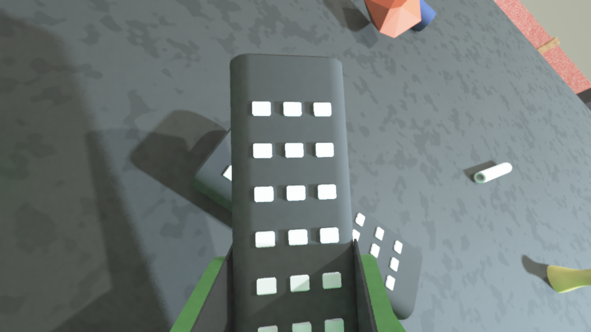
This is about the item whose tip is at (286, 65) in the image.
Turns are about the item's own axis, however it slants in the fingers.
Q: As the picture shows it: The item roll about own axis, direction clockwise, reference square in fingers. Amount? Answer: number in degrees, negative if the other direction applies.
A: +15
